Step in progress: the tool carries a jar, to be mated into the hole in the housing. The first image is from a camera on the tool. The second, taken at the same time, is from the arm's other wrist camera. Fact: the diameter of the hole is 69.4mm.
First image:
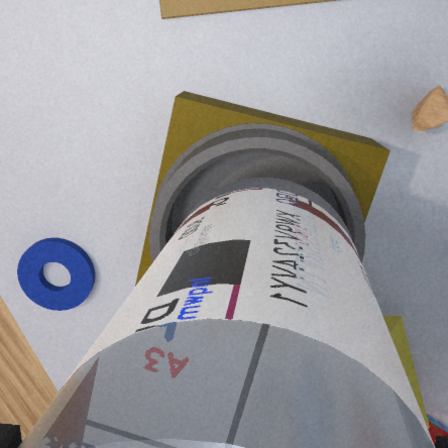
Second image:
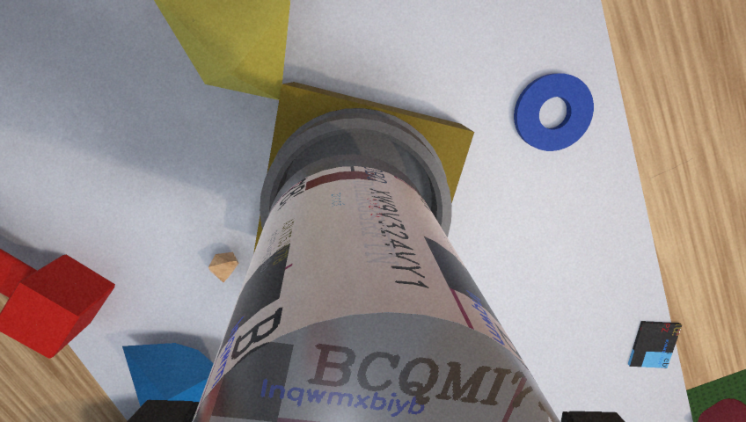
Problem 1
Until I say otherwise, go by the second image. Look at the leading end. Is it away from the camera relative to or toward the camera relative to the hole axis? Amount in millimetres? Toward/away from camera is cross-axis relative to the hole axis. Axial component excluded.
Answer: away, 0.3 mm
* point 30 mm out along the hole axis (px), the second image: x=353, y=243
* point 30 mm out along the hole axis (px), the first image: x=258, y=279
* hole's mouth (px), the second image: x=356, y=215
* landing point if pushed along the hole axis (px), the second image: x=351, y=215
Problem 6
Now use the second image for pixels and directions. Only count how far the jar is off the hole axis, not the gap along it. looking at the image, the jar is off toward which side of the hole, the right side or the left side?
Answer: the left side
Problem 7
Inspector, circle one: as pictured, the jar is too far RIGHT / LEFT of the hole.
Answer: Left
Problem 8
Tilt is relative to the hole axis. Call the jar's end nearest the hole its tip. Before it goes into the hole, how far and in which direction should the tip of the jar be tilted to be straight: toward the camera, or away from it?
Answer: 2° away from the camera
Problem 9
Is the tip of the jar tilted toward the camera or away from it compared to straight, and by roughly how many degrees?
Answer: Toward the camera, 2°
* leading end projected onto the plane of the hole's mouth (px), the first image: x=261, y=244
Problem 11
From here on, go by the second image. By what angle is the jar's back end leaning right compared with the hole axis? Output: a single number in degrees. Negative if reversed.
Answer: 6
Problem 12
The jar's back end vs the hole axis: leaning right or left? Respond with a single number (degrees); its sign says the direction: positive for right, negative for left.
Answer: 6
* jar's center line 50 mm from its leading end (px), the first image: x=253, y=339
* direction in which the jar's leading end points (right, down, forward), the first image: [0.14, -0.25, 0.96]
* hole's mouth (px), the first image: x=256, y=244
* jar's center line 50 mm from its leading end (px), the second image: x=357, y=304
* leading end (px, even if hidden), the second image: x=349, y=230
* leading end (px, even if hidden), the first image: x=263, y=263
